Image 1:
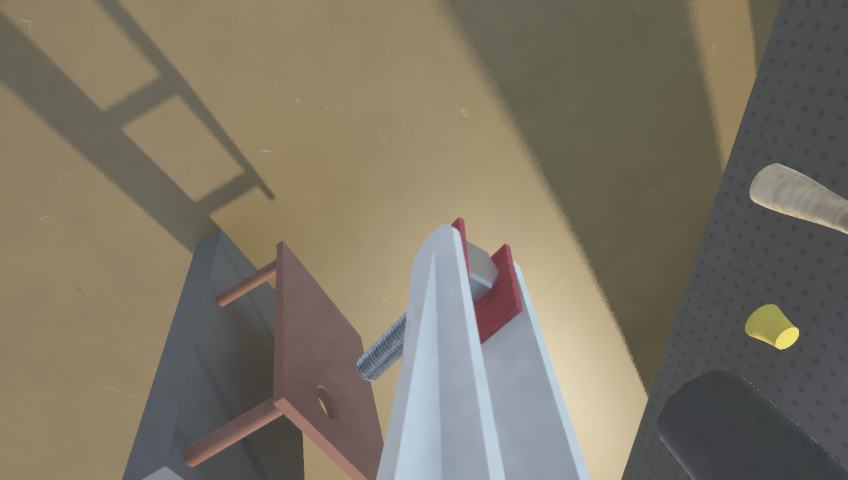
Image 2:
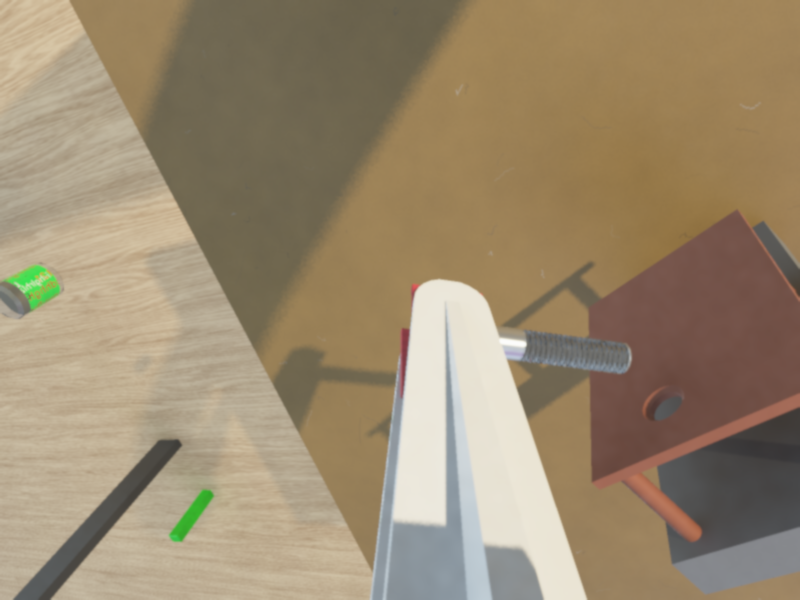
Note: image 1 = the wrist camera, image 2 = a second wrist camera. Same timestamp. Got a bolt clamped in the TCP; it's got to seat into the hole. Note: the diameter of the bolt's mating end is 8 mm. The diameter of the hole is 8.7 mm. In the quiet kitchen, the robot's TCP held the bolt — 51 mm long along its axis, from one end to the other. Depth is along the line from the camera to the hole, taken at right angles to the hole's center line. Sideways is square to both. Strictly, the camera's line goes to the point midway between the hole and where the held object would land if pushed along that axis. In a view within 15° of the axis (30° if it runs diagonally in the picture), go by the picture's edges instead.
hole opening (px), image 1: [328, 403]
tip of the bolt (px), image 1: [367, 369]
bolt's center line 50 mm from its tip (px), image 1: [476, 263]
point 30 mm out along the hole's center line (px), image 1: [419, 349]
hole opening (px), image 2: [662, 402]
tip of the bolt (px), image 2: [623, 358]
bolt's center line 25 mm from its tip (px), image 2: [526, 345]
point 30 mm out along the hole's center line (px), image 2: [579, 322]
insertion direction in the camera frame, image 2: [0.73, 0.66, 0.15]
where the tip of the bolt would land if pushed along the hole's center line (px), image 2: [659, 393]
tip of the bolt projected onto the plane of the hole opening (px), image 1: [326, 393]
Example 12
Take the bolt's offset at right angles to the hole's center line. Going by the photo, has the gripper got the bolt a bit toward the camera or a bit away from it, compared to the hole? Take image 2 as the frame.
A bit away from the camera, 3.5 mm.
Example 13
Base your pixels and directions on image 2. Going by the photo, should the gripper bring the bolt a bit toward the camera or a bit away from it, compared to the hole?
A bit toward the camera, 3.5 mm.
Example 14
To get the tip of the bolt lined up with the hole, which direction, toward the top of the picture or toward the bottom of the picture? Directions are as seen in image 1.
down
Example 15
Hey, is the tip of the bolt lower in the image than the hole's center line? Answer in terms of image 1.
no
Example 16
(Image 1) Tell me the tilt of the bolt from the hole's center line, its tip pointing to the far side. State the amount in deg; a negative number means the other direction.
33
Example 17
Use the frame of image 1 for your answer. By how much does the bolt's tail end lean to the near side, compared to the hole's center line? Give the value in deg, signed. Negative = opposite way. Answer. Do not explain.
33
